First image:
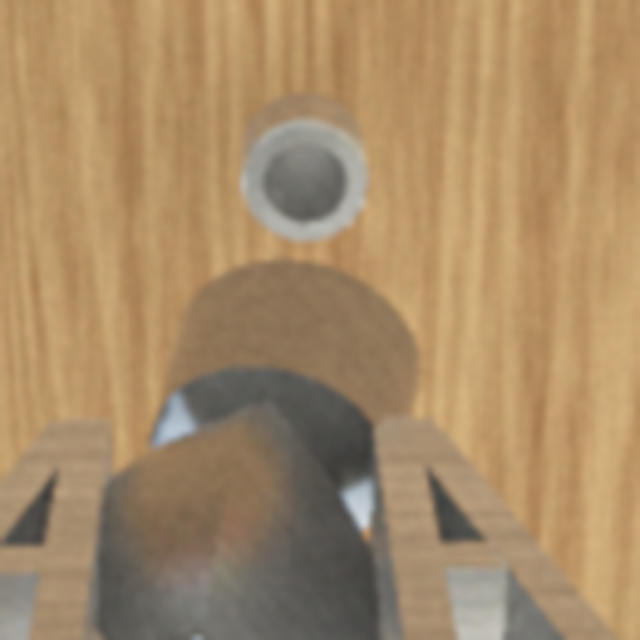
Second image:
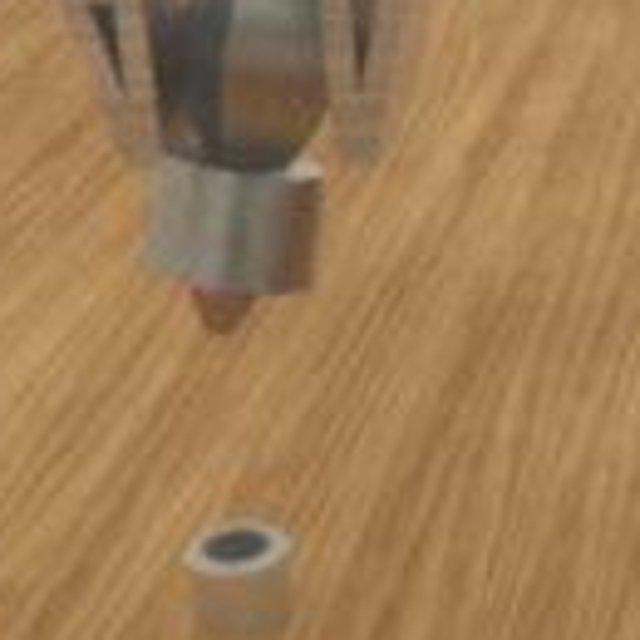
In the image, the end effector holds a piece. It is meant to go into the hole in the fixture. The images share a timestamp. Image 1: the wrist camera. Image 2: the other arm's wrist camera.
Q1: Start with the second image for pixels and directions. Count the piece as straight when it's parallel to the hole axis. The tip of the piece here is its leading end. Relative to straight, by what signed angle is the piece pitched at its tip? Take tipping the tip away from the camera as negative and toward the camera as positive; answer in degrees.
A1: +8.8°
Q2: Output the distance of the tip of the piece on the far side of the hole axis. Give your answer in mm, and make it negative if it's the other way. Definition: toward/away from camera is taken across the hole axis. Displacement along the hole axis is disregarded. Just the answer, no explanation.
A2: +2.1
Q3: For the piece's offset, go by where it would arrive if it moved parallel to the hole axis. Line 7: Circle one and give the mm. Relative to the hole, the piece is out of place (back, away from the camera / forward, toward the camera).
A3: Back, away from the camera, 2.1 mm
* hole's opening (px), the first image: (305,183)
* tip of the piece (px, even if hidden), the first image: (311,313)
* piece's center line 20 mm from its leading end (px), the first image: (269,462)
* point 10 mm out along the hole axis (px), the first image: (308,218)
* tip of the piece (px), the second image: (217,331)
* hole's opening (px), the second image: (236,546)
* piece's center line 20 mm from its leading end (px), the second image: (242,160)
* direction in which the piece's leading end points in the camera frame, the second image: [-0.14, 0.93, 0.34]
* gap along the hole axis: 27.4 mm
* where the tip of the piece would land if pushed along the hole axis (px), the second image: (243,536)
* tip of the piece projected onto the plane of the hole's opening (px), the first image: (303,205)
